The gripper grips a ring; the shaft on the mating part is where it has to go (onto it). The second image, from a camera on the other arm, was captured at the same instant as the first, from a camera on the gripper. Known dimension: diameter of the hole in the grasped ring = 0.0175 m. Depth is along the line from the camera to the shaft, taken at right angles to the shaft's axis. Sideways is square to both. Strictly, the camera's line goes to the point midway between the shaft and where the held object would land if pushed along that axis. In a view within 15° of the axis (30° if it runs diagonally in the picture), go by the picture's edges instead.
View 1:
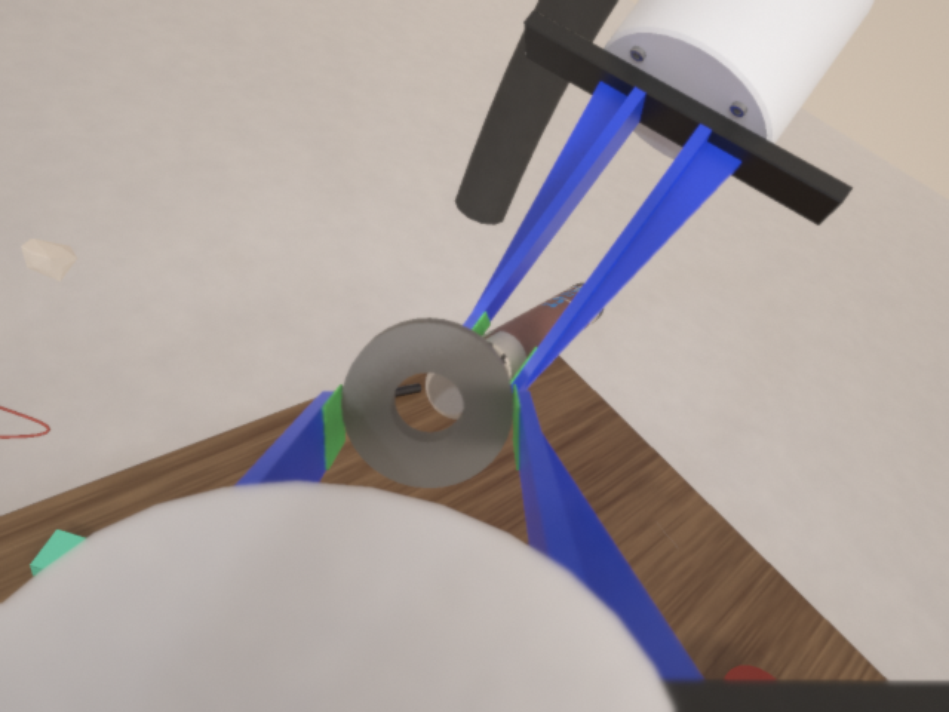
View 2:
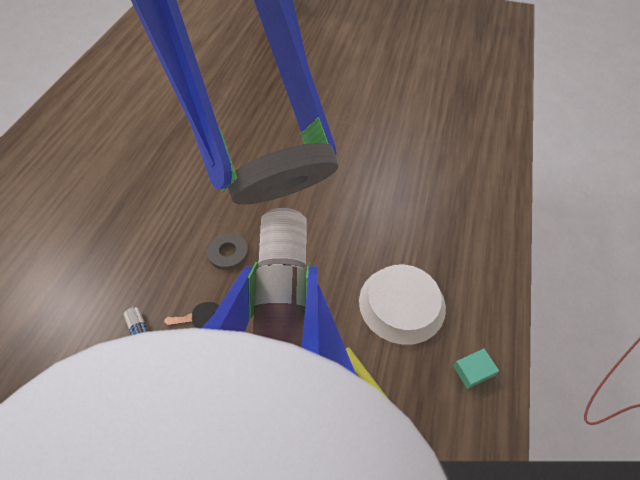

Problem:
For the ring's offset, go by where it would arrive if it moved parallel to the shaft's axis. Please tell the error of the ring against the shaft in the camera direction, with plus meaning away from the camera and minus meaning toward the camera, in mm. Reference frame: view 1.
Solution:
-1 mm
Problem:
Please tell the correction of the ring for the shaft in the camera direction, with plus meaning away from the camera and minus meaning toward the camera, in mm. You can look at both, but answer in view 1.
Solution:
+1 mm
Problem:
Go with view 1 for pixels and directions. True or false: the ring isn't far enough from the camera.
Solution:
True
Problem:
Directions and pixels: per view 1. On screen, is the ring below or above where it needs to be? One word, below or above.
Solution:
above
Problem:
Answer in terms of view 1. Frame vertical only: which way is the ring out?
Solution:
Toward the top
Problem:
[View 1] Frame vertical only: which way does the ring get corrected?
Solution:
Toward the bottom
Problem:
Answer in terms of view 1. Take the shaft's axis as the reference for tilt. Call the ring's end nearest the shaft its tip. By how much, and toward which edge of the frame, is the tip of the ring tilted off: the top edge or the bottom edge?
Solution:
11.9° toward the top edge
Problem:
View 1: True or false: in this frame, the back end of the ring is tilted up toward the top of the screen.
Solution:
False
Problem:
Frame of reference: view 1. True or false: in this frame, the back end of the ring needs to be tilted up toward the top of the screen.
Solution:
True
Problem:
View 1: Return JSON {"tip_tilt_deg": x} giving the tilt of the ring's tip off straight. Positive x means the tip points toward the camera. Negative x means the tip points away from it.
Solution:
{"tip_tilt_deg": -21.7}
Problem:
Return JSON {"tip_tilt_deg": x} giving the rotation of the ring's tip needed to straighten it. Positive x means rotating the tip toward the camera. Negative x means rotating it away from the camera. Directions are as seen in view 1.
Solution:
{"tip_tilt_deg": 21.7}
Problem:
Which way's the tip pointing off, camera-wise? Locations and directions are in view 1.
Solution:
Away from the camera.
